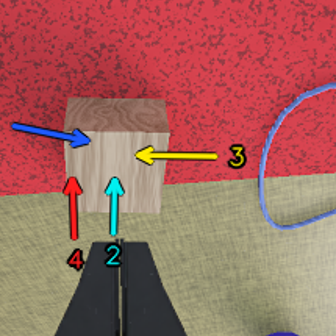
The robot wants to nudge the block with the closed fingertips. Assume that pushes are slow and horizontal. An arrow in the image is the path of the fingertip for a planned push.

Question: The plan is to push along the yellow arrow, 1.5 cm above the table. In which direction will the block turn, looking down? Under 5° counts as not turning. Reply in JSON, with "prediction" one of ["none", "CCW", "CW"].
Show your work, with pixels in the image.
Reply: The push goes from (215, 156) to (138, 155).
In the image, it goes mostly left.
The center of mass is at (115, 156).
The push's line passes through the center of mass.
Pushing left, through the center of mass, slides it with almost no turn.
Answer: {"prediction": "none"}
